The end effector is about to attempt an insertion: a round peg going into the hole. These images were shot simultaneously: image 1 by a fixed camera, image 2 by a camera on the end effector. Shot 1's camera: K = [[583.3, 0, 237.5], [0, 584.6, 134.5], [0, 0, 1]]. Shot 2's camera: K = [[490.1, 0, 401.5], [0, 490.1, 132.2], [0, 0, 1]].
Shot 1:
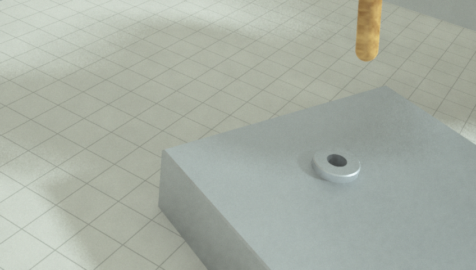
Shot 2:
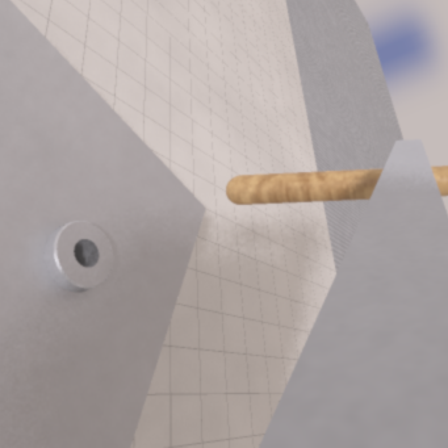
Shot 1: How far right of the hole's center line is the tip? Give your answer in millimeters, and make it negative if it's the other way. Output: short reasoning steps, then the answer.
Tip at [365, 61], hole at [337, 160]
Gap along the axis ≈ 39.1 mm
Pushed straight in, it lands at [337, 162]
Its miss has a component of 0.6 px right
Scale that way ≈ 2.96 px/mm
Offset = 0.6 / 2.96 = 0.2 mm
So: 0.2

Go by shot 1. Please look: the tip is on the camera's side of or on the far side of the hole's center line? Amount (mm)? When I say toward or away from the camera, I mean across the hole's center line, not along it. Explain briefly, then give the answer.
Shot 1: tip at [365, 61], hole at [337, 160]
Shot 2: tip at [226, 190], hole at [86, 253]
Let g be the gap along the axis, d the offset away from shot 1's camera, and s the offset to the right in shot 1
s ≈ 0.2 mm
In shot 1 it looks 31.3 mm out along the axis: 0.82 g + 0.57 d = 31.3
In shot 2 it looks -1.2 mm across the axis (down is positive): 0.95 d - 0.31 s = -1.2
Solving: g = 39.0 mm, d = -1.2 mm
So: Camera's side, 1.2 mm

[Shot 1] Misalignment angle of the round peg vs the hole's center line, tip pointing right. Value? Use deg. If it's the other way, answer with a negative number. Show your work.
Tip at [365, 61]
10 mm back along its center line: [368, 27]
If it were straight, that would be at [374, 31]
The difference has a component of 6.9 px left
At about 3.42 px/mm, that's 6.9 / 3.42 = 2.0 mm
Its rear end leans asin(2.0 / 10) = 12° that way, so its tip points right
So: 12

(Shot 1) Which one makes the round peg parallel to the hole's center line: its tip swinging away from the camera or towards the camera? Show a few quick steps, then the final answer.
If it were straight, the round peg would be seen about 65° from end-on
It's seen about 82° from end-on
Its rear end leans 82 - 65 = 17° away from the camera, so its tip points towards the camera
So: Away
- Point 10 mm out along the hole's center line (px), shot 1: [343, 136]
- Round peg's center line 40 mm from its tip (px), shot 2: [401, 182]
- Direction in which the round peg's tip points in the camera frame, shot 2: [-1.00, 0.05, 0.02]
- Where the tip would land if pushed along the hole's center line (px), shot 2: [85, 248]

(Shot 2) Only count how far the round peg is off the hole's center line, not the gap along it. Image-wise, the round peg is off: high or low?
High
